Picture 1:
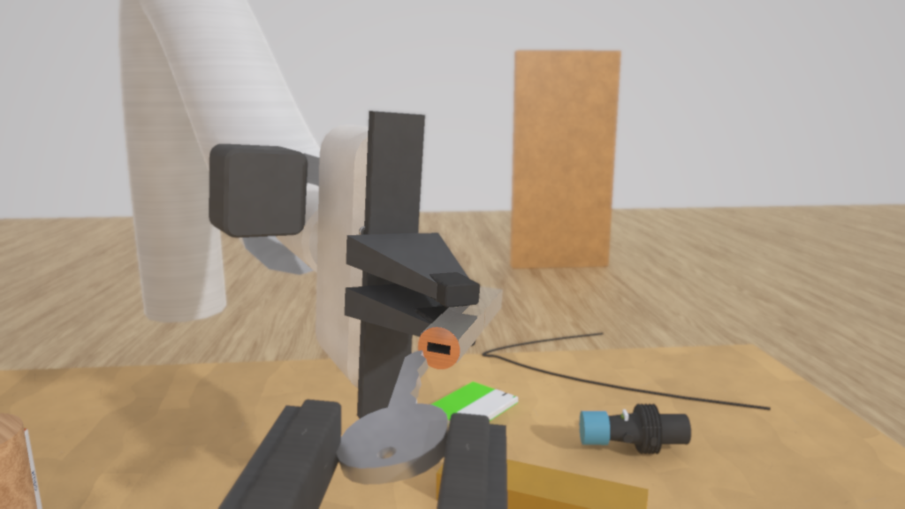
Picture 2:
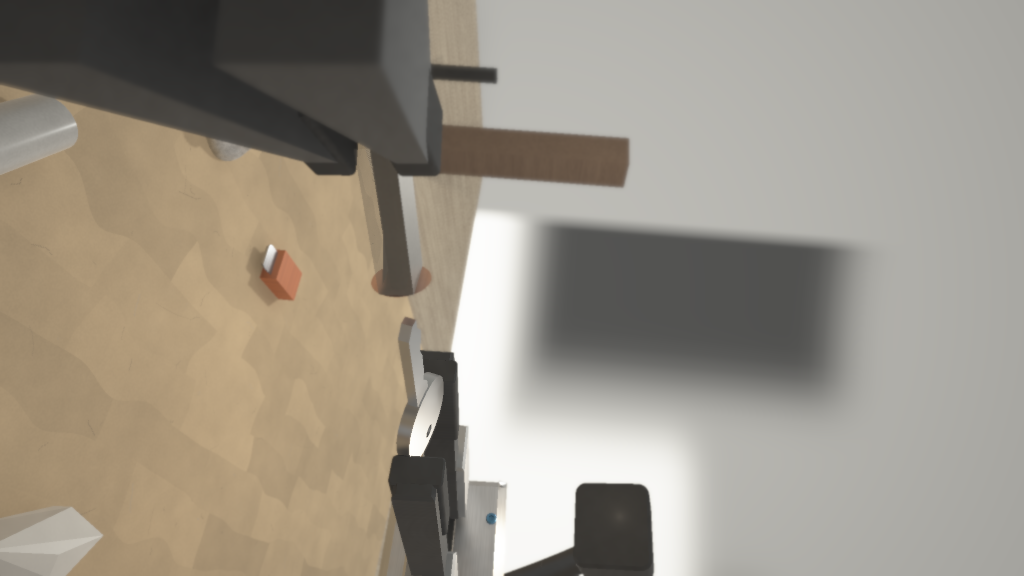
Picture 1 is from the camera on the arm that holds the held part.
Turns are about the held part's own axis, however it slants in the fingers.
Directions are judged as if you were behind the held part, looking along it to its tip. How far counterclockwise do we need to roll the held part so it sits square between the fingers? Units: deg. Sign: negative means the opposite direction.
-15.0
